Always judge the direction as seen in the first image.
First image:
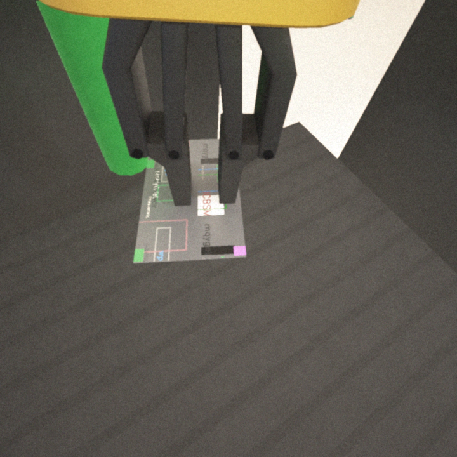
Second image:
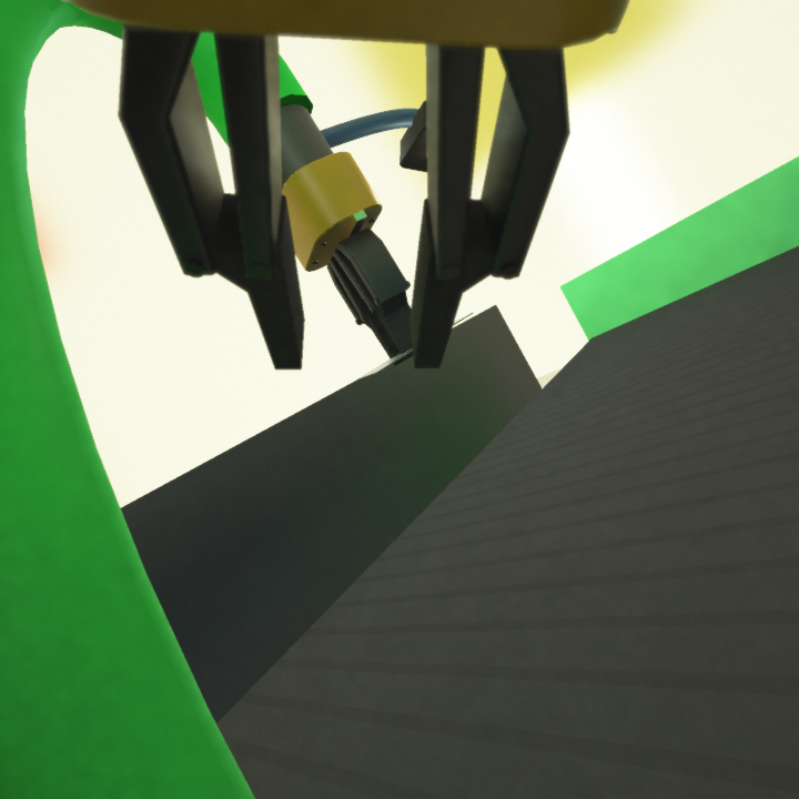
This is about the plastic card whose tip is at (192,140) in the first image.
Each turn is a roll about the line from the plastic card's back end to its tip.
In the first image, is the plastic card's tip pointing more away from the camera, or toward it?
away

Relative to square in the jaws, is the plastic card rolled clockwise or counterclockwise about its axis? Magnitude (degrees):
3° counterclockwise

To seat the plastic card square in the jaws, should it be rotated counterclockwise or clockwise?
clockwise
